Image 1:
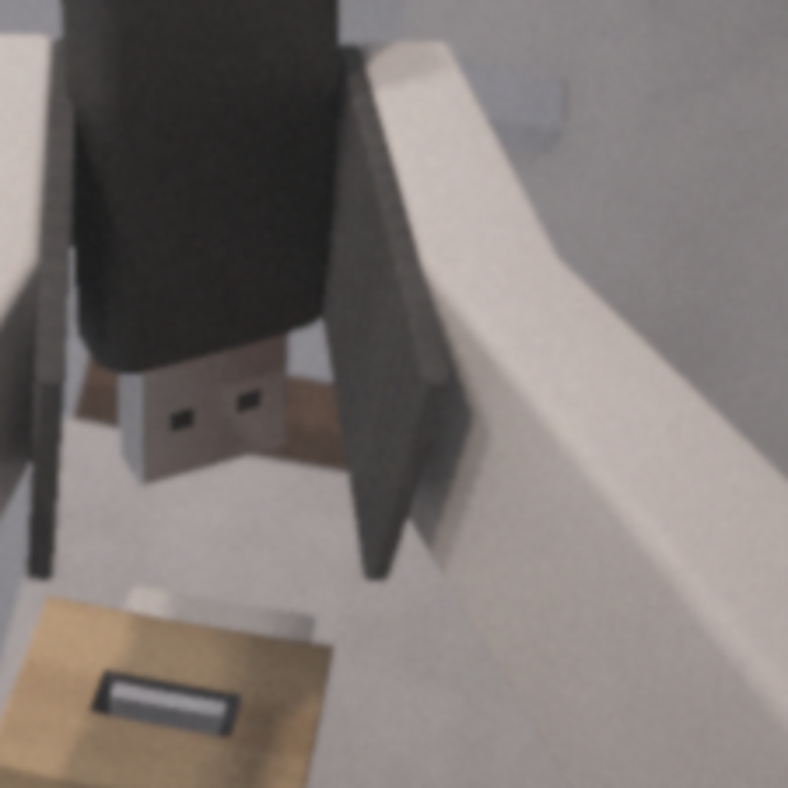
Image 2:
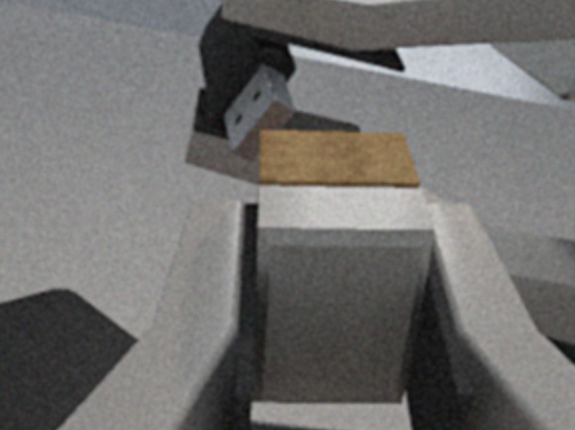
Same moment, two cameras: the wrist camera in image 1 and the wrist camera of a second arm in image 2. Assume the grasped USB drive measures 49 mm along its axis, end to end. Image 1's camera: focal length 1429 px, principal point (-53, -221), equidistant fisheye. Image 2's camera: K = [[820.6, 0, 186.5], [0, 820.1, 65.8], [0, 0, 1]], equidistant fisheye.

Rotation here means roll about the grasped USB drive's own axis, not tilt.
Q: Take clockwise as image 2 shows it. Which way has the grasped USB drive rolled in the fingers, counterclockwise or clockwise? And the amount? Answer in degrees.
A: 20° clockwise
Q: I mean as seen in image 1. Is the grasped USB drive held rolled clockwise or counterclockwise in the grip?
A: counterclockwise
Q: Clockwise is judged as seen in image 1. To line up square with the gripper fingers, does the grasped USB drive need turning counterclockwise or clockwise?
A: clockwise
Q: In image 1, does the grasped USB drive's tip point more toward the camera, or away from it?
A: away
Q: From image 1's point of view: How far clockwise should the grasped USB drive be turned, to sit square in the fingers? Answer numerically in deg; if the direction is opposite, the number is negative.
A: 20
